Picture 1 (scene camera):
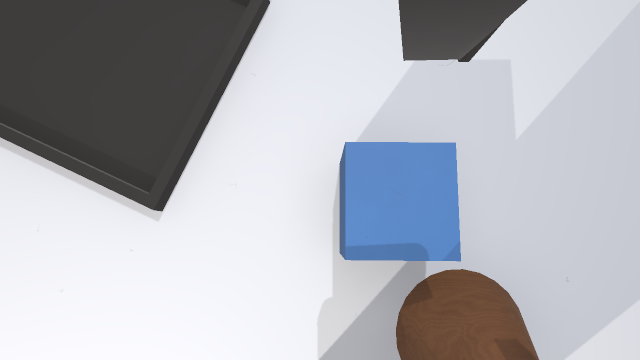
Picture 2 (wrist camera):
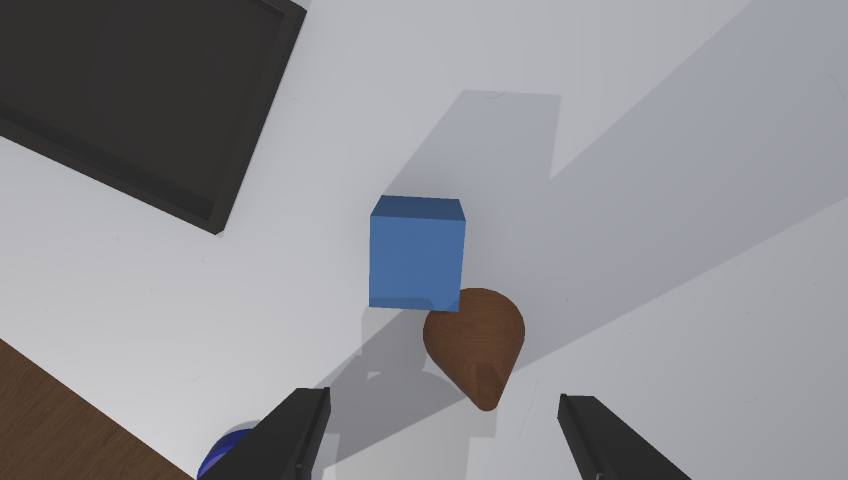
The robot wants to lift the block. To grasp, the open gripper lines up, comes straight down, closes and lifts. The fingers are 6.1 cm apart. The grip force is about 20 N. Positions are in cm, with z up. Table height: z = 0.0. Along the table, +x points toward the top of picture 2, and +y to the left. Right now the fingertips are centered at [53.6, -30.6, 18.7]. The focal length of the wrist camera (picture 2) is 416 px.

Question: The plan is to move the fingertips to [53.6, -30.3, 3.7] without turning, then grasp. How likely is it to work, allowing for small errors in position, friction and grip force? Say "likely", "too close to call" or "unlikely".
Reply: unlikely

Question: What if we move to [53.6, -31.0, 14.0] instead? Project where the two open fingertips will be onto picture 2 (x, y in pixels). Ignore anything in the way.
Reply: [368, 316] and [531, 320]

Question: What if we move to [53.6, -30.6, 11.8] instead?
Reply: [367, 291] and [510, 295]
